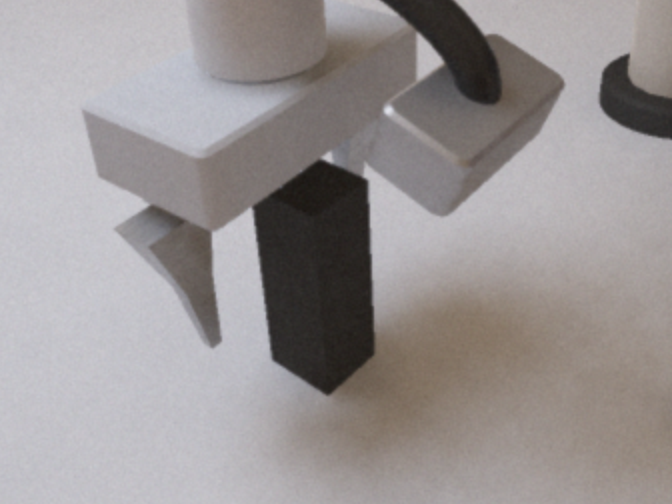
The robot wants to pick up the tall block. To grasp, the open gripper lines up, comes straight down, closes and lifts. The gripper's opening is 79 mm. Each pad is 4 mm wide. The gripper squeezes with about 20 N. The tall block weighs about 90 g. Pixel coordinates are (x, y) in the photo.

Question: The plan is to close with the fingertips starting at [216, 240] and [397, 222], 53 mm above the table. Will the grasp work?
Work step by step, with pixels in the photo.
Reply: Way in: clear.
The fingers overlap it by 41 mm from their tips.
They meet a corner or a slope.
That's too steep for friction to hold.
Answer: No
